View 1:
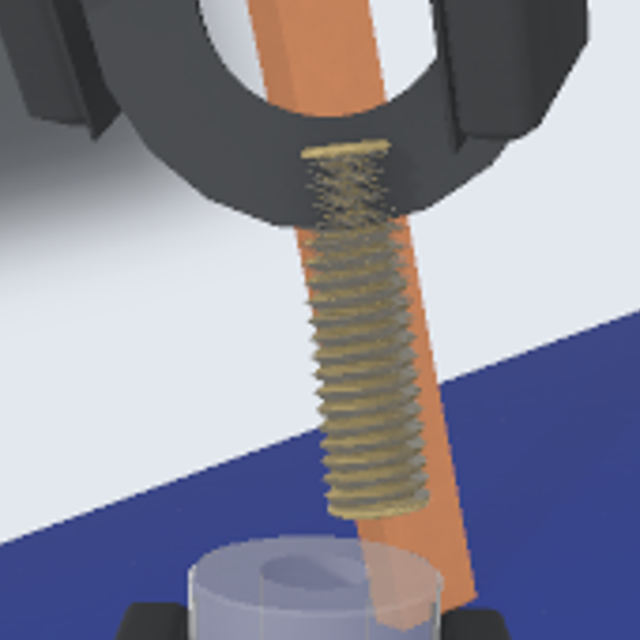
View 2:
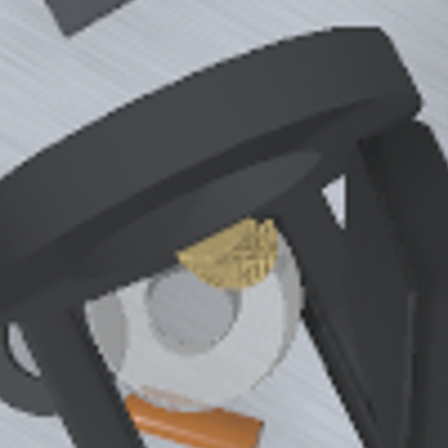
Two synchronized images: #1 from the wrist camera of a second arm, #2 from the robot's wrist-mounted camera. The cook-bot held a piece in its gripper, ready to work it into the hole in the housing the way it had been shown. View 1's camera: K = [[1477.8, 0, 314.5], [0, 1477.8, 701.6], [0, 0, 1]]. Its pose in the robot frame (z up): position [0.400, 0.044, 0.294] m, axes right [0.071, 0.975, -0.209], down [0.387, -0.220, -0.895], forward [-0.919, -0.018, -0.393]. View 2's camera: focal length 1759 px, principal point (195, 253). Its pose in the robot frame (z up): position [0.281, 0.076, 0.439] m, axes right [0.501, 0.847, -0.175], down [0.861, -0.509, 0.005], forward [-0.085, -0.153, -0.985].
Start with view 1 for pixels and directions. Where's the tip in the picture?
(379, 507)
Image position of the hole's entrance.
(315, 571)
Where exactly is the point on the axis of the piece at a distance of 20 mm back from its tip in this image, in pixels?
(358, 287)
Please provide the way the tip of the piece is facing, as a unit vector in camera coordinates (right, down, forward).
[0.11, 0.94, 0.33]
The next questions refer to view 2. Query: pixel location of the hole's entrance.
(193, 297)
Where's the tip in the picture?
(233, 245)
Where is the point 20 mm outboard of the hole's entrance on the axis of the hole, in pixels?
(198, 279)
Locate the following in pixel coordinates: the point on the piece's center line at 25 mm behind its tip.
(207, 215)
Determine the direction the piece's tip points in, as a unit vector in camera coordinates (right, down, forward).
[0.12, 0.10, 0.99]
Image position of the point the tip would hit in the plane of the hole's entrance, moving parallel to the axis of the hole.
(230, 251)
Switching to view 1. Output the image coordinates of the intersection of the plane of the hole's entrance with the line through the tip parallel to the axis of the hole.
(377, 563)
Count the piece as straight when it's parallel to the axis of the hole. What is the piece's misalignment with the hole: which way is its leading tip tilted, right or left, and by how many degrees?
Right, 7 degrees
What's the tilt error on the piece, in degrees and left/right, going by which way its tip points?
7° right
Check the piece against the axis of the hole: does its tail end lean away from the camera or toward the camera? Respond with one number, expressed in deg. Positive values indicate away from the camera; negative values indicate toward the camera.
3
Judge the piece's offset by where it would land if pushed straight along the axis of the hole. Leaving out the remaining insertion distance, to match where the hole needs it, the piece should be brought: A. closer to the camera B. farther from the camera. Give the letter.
A
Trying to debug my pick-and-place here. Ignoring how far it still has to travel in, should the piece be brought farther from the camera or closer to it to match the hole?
Closer
